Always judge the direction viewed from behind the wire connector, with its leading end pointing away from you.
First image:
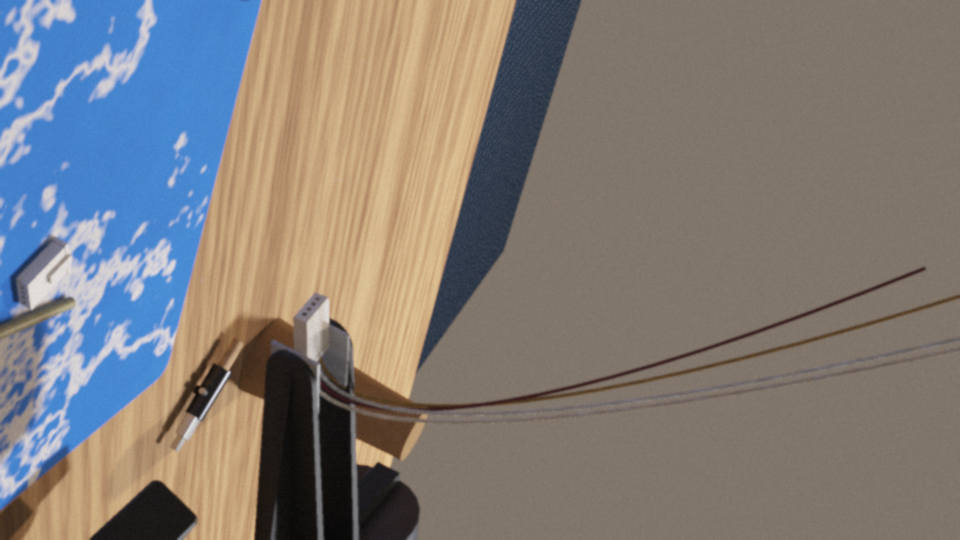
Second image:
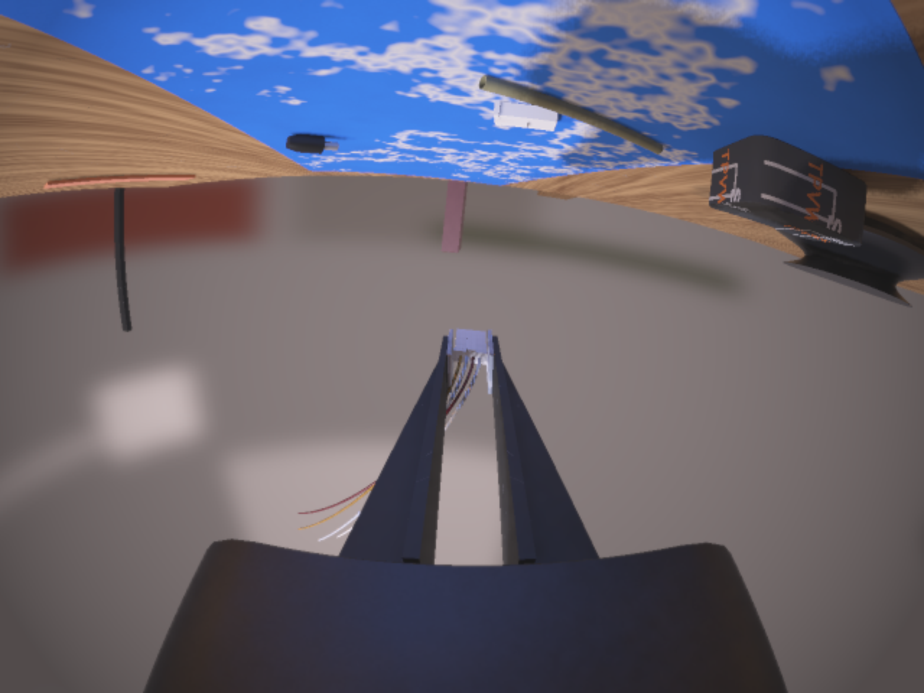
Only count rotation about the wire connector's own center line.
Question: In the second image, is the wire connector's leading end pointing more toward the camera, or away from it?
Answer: Away
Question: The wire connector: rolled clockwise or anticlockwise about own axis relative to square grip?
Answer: Clockwise
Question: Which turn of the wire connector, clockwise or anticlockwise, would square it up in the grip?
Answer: Anticlockwise
